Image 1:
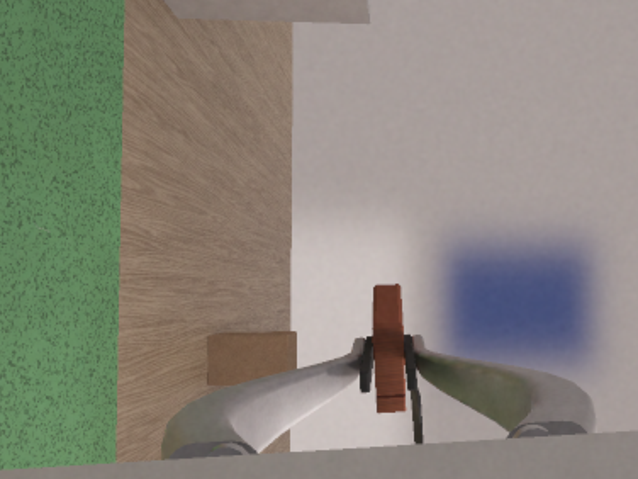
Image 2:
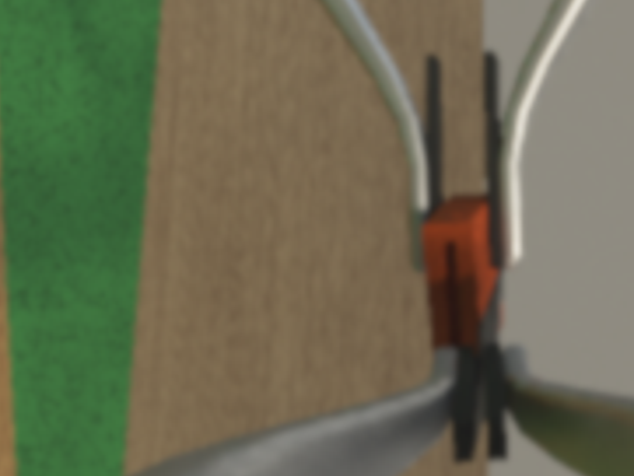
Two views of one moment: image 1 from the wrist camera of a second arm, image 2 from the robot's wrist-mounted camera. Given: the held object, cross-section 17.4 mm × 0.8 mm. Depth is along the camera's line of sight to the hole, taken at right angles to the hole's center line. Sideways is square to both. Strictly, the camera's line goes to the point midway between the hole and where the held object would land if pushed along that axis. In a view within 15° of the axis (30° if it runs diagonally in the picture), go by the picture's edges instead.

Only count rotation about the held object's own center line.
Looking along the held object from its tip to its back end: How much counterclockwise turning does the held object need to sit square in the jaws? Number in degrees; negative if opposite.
-6
